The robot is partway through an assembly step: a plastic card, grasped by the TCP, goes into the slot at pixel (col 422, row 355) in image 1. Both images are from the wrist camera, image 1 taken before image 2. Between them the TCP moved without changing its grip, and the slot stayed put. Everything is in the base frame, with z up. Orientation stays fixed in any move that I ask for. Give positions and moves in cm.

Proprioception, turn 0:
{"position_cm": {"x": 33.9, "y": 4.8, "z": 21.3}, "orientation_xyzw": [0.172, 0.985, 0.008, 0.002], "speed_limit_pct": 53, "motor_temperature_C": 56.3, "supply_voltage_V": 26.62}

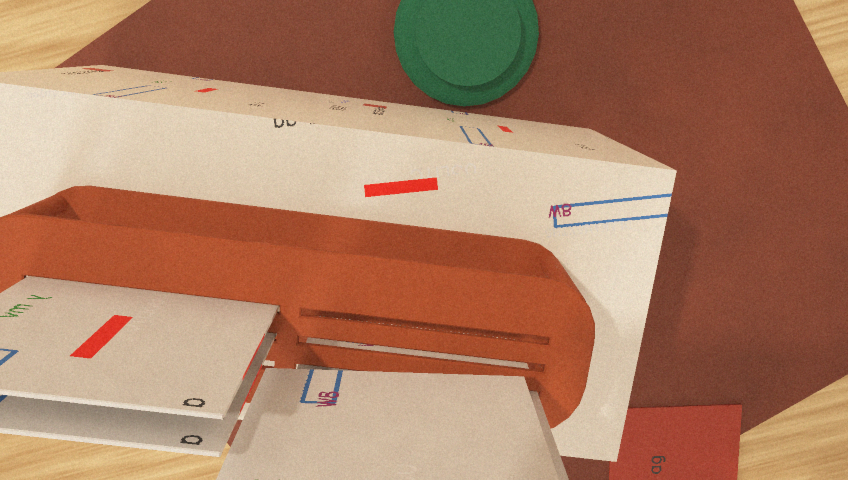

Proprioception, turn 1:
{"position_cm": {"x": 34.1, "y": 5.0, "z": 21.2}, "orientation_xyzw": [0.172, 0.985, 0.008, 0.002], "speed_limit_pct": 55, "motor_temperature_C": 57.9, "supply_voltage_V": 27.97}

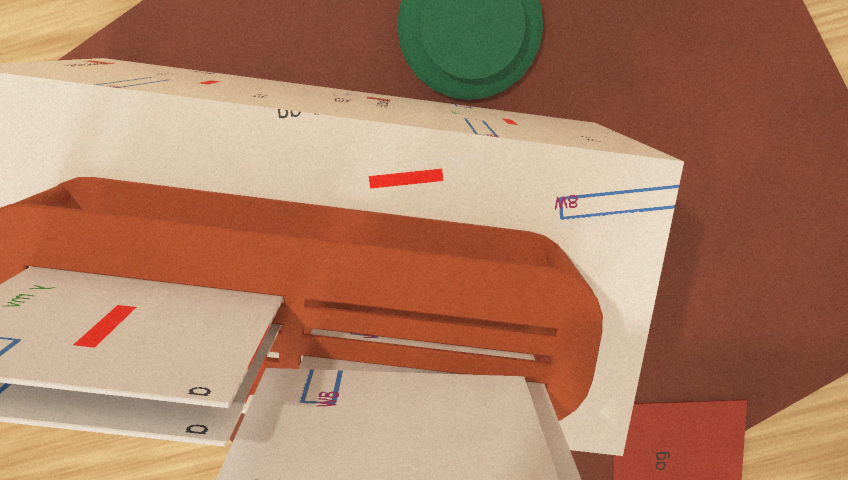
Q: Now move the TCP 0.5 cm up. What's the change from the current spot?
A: {"x": 0.0, "y": 0.0, "z": 0.5}

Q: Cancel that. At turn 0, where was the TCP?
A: {"x": 33.9, "y": 4.8, "z": 21.3}

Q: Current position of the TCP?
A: {"x": 34.1, "y": 5.0, "z": 21.2}

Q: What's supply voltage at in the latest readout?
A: 27.97 V
